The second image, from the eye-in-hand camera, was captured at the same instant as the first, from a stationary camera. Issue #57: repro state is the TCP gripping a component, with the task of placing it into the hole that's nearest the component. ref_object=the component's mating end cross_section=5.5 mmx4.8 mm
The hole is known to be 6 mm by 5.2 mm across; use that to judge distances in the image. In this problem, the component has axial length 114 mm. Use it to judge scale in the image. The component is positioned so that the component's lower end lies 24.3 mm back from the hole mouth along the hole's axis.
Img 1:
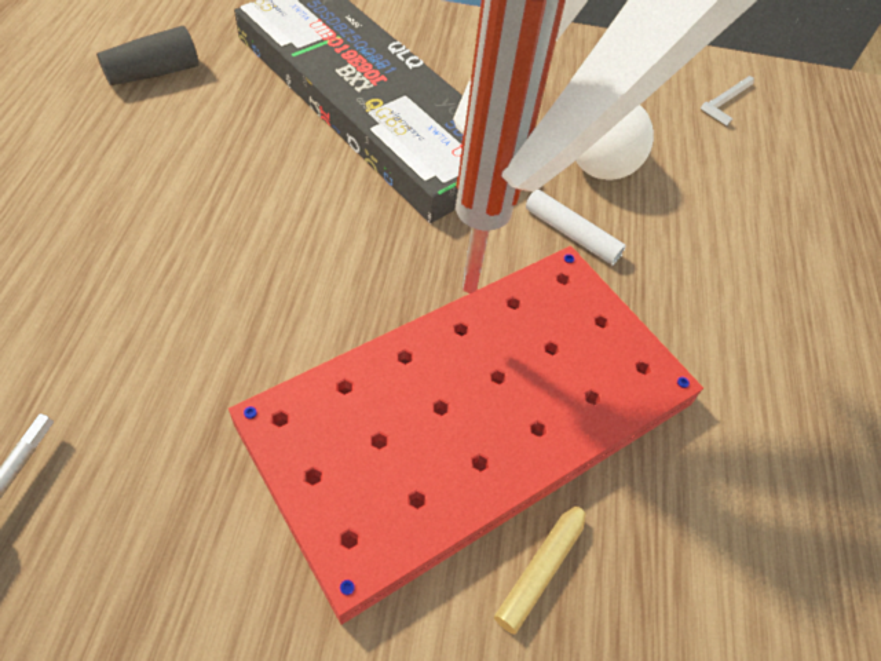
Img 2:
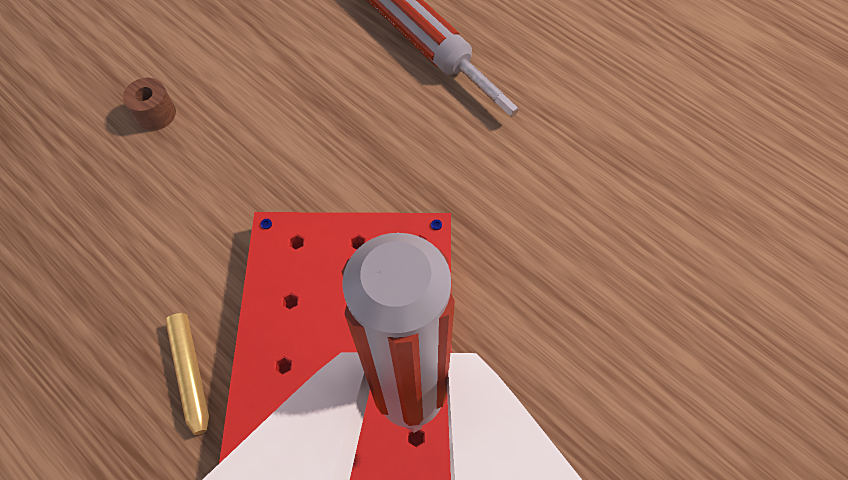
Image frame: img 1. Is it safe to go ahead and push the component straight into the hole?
Yes. It's lined up and straight, so guide it straight in.

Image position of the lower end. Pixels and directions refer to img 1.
(469, 288)

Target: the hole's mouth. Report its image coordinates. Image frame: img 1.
(461, 329)

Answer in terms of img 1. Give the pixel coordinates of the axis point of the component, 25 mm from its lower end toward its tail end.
(478, 238)

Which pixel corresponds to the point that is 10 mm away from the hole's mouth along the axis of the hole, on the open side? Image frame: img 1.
(464, 313)

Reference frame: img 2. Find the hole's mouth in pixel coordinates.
(415, 437)

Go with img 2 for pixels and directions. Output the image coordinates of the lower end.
(414, 423)

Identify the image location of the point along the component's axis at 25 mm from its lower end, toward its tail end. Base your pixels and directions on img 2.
(412, 405)

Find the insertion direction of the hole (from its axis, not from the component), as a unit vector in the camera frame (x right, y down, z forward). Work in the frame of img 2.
[0.01, 0.44, 0.90]

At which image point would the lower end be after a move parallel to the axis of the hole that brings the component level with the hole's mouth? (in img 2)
(415, 438)

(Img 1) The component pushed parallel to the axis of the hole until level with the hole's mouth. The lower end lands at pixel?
(461, 328)
